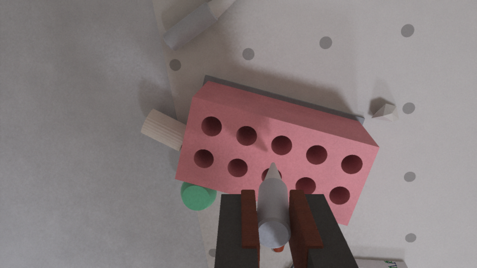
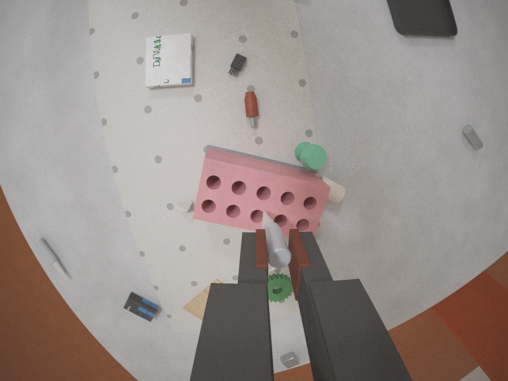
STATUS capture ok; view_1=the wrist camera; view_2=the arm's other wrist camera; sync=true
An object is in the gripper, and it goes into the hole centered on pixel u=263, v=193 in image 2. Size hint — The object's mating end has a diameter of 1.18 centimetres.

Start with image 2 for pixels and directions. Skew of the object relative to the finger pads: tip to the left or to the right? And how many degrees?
Left, 5°
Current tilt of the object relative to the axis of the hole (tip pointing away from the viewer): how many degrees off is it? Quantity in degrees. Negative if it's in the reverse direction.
0
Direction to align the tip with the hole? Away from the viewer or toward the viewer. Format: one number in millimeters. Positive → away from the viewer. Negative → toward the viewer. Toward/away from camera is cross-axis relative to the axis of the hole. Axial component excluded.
-12.4
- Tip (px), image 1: (273, 164)
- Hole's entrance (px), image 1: (271, 177)
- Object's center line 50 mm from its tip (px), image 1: (272, 208)
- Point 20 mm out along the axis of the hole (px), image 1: (271, 192)
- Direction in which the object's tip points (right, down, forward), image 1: [0.09, -0.31, 0.95]
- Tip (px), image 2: (264, 213)
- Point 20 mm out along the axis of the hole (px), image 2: (266, 201)
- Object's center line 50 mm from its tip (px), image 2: (274, 242)
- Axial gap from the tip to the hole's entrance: 11.2 mm
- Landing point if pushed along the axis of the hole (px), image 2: (262, 208)
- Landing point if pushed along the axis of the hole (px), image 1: (273, 156)
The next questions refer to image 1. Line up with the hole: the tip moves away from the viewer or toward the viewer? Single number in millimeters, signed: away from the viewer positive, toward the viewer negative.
+13.3
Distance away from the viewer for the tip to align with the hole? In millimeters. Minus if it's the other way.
+13.3
